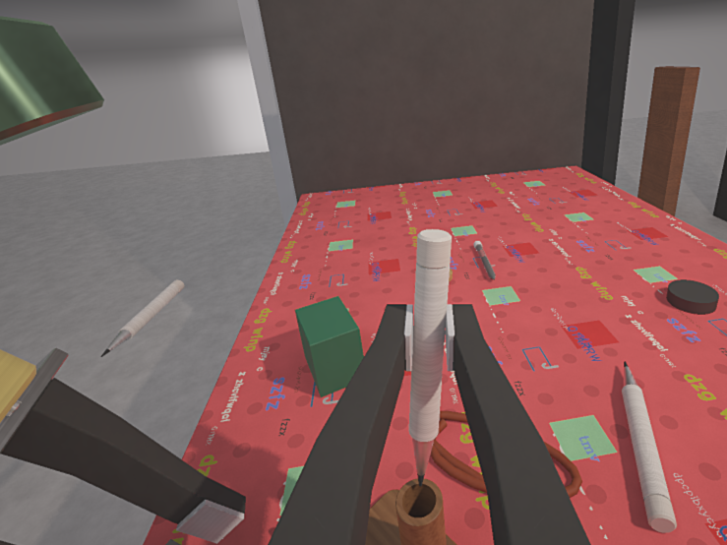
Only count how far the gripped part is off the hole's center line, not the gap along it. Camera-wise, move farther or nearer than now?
Nearer

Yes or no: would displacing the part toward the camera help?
Yes

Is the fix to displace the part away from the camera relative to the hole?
No

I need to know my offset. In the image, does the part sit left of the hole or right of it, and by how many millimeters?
Right of it, 1.3 mm

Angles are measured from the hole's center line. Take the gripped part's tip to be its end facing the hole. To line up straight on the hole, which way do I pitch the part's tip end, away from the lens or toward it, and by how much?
Away from the lens, 5°

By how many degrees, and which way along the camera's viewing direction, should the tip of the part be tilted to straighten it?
5° away from the camera

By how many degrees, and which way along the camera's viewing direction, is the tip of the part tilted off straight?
5° toward the camera

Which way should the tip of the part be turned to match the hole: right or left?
Right

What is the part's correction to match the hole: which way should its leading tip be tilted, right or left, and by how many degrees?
Right, 7 degrees
